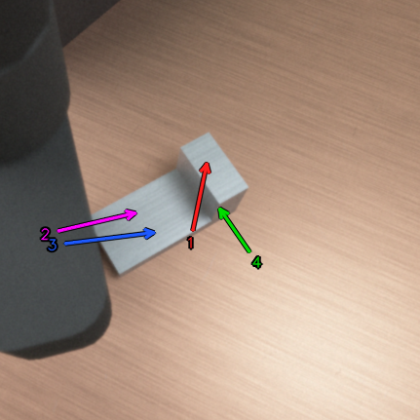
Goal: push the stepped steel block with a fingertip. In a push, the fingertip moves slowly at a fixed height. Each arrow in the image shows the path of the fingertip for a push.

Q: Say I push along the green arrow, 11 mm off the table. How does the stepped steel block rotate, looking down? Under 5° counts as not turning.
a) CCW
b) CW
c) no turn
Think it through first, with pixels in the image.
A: The push goes from (249, 251) to (220, 209).
In the image, it goes mostly up.
The center of mass is at (180, 200).
The push's line passes right of the center of mass.
Pushing up, right of the center of mass, turns it counterclockwise.
Answer: a
